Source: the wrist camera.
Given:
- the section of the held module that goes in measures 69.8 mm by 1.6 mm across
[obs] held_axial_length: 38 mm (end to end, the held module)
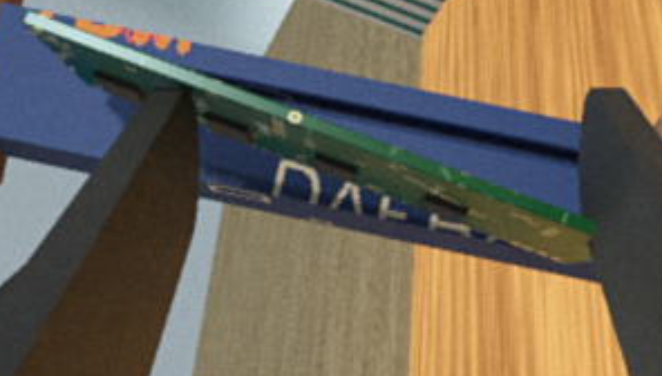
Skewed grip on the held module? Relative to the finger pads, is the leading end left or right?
left
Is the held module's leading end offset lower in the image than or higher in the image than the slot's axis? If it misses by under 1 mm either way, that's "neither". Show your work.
Leading end at (329, 169), slot at (348, 110)
Gap along the axis ≈ 3.5 mm
Pushed straight in, it lands at (331, 174)
Its miss has a component of 63.8 px down in the image
Scale that way ≈ 6.95 px/mm
Offset = 63.8 / 6.95 = 9.2 mm
Final answer: lower
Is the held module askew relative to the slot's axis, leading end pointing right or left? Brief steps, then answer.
Leading end at (329, 169)
30 mm back along its center line: (332, 141)
If it were straight, that would be at (313, 118)
The difference has a component of 19.5 px right
At about 8.86 px/mm, that's 19.5 / 8.86 = 2.2 mm
Its tail end leans asin(2.2 / 30) = 4° that way, so its leading end points left
Final answer: left
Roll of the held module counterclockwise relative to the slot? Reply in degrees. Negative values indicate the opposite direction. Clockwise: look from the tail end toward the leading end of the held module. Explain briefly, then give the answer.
Across its leading end, its midline runs from (99, 83) to (558, 255)
Matched to the slot, that would run from (89, 115) to (566, 223)
So it's rolled about 8° clockwise
Final answer: -8
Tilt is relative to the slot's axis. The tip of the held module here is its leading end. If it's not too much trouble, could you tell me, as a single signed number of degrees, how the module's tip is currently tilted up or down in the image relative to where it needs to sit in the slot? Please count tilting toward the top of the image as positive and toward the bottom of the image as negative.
+5°
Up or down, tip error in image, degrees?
Up 5°
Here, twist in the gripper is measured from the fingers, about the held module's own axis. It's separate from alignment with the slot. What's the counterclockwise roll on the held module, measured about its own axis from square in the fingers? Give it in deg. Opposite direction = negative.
-20
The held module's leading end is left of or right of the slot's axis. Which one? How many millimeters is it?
2.4 mm left
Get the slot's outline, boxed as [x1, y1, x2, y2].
[112, 54, 589, 168]
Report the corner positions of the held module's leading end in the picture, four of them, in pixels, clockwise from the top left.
(101, 78), (560, 249), (556, 260), (97, 89)
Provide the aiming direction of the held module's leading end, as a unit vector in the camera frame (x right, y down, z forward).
[-0.06, 0.12, 0.99]
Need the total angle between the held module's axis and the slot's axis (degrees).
6
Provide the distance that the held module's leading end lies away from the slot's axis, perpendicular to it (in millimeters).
9.5
